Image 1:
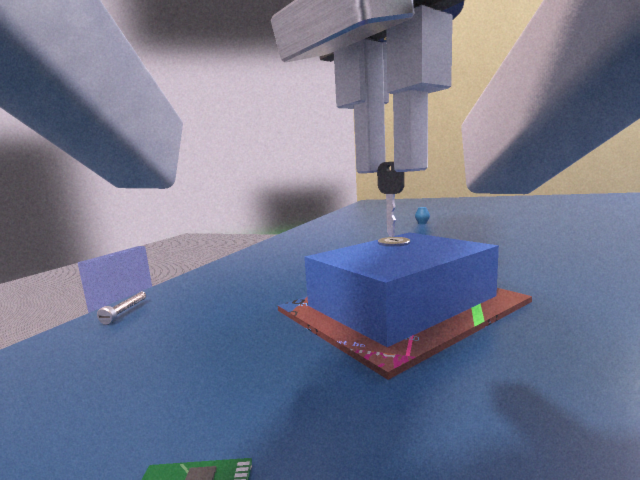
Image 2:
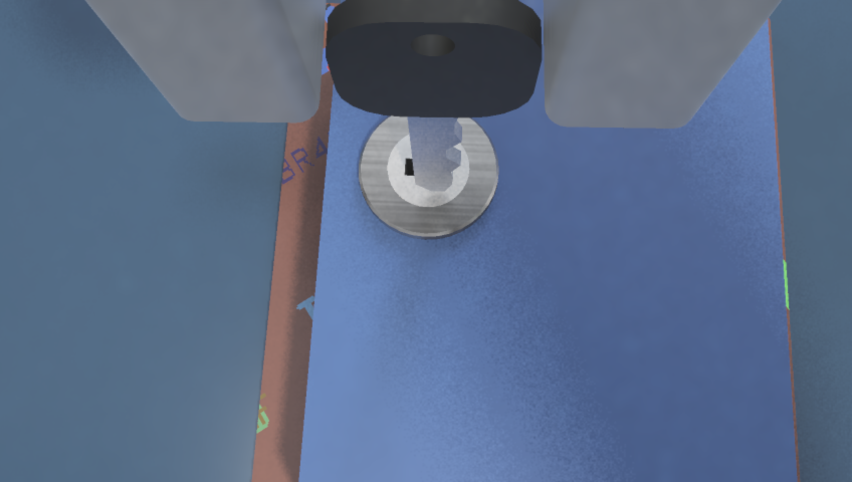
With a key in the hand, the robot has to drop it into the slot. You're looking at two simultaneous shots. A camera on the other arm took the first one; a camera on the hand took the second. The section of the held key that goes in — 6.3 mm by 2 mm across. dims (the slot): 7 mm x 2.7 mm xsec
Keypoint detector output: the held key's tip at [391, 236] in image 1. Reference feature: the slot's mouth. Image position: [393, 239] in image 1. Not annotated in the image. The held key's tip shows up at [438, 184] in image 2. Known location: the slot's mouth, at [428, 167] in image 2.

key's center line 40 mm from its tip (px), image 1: [390, 174]
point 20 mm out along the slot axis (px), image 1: [393, 210]
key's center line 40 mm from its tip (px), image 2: [433, 50]
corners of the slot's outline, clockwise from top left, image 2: [405, 158], [452, 160], [451, 177], [404, 175]
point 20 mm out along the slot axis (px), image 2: [424, 113]
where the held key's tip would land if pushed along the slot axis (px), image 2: [438, 191]
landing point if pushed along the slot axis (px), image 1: [391, 241]
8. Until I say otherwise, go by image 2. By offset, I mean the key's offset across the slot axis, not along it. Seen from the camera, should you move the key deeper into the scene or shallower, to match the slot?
Deeper
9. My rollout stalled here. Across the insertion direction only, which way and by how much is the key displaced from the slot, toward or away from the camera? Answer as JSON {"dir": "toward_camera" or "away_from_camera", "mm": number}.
{"dir": "toward_camera", "mm": 4}
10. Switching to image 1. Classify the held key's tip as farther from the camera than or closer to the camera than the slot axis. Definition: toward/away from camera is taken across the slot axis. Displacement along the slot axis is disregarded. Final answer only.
closer
